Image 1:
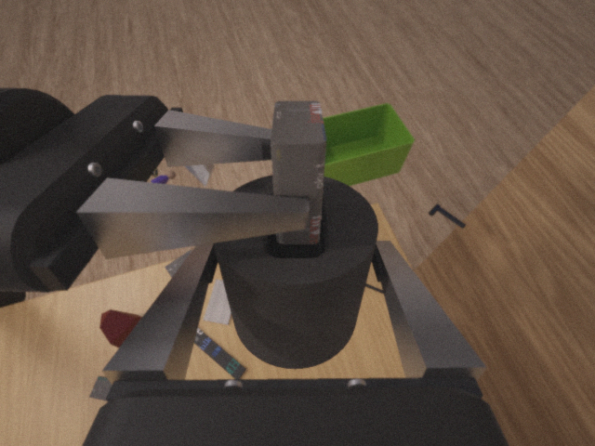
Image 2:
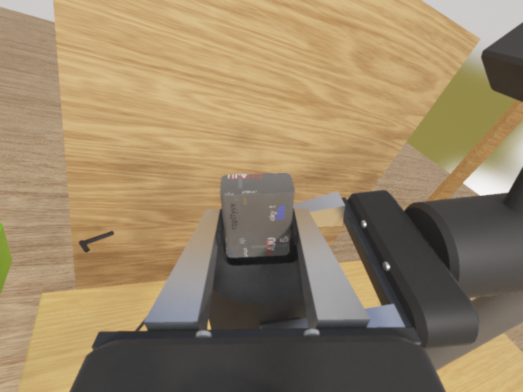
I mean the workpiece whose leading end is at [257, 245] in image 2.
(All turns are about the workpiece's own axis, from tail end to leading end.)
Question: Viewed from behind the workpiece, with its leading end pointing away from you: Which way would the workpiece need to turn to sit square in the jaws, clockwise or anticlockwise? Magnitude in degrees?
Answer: 3° clockwise

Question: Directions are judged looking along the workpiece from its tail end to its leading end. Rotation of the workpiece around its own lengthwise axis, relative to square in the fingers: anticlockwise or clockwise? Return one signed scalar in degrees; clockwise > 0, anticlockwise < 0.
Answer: -3
